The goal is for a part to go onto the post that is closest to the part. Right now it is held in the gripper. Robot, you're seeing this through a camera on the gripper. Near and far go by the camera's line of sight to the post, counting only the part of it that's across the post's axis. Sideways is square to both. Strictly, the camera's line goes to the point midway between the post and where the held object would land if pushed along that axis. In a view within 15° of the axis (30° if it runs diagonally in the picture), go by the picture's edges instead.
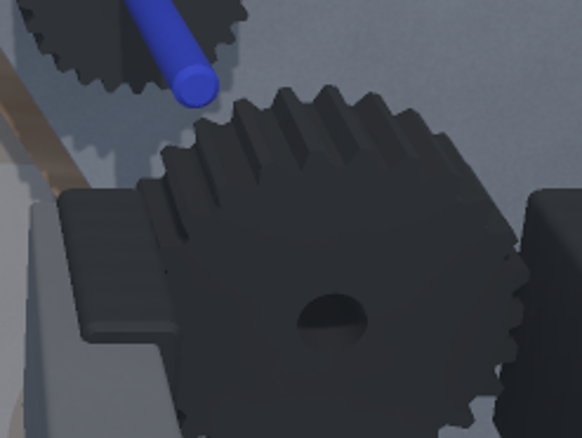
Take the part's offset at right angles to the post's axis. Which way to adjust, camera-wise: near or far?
Far.
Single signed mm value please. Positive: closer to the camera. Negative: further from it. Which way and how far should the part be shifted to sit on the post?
-2.1
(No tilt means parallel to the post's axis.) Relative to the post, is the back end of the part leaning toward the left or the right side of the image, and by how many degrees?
Toward the left side, 4.0 degrees
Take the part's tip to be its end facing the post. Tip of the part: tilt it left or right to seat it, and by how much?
Left by 4.0°
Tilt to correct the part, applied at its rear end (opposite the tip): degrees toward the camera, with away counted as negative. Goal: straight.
2.3°
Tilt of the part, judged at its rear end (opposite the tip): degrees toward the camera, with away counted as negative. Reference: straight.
-2.3°
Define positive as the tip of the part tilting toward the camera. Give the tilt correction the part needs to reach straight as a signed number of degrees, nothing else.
-2.3
